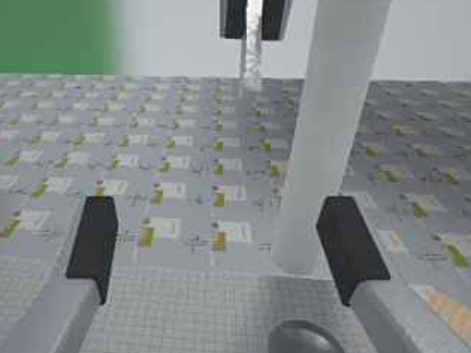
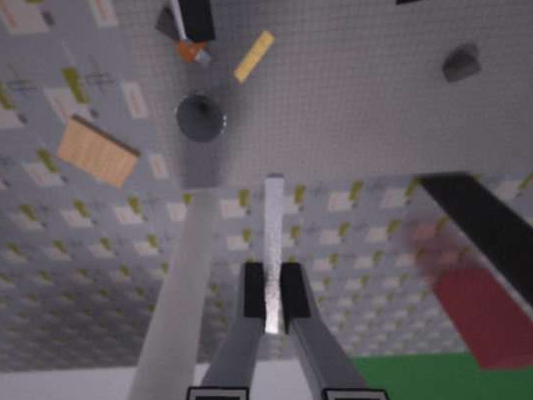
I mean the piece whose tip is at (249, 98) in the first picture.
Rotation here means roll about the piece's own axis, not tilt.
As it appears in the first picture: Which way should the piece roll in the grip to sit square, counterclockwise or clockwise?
Counterclockwise
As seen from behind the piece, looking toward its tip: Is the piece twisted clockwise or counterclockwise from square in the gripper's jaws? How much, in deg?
8.0° counterclockwise
